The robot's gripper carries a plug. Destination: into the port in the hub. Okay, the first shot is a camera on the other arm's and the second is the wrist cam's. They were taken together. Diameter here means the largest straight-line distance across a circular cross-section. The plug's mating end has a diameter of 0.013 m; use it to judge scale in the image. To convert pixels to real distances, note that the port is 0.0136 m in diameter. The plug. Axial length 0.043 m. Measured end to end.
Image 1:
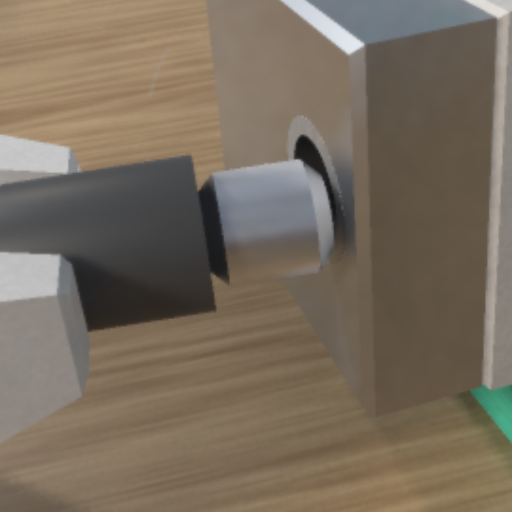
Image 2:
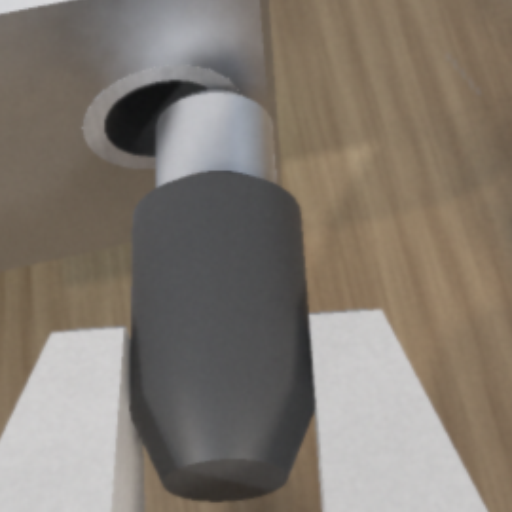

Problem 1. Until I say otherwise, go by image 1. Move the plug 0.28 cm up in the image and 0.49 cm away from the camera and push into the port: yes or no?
No. Swing the plug's rear end 4 degrees down in the image and 9 degrees towards the camera, pivoting on its tip. Then make that move, and push it straight in.

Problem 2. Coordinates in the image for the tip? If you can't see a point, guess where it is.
(324, 212)

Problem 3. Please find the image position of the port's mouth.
(314, 190)

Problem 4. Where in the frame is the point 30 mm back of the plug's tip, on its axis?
(64, 254)

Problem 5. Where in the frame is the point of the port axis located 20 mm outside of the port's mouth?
(152, 228)

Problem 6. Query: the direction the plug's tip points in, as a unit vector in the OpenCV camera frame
[0.99, -0.16, 0.02]

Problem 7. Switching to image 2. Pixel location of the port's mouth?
(164, 119)

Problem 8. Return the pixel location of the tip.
(214, 114)

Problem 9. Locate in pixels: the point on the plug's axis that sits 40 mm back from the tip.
(224, 453)

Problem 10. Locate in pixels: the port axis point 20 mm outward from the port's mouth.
(197, 267)

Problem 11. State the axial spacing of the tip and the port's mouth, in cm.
0.10 cm

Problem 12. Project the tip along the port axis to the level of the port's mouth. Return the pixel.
(212, 108)

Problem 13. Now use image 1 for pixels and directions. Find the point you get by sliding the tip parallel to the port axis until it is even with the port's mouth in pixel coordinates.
(332, 210)
